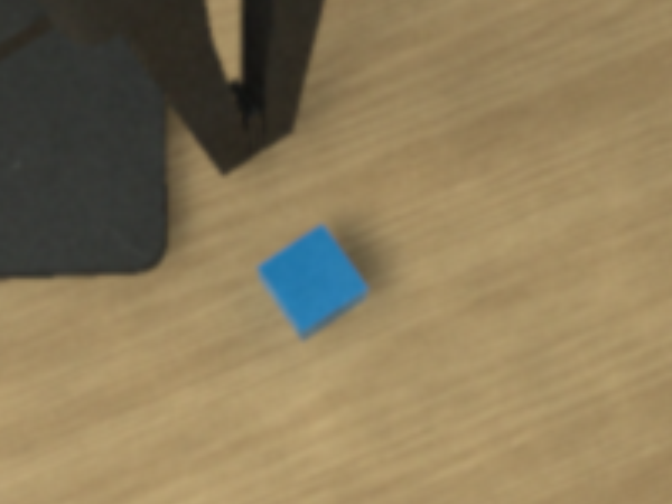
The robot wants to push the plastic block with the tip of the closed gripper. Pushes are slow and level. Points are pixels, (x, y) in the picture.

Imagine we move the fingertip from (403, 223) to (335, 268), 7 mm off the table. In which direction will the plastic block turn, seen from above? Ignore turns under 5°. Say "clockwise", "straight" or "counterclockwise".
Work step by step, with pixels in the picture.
In the picture, it goes mostly left.
The center of mass is at (312, 283).
The push's line passes through the center of mass.
Pushing left, through the center of mass, slides it with almost no turn.
Answer: straight
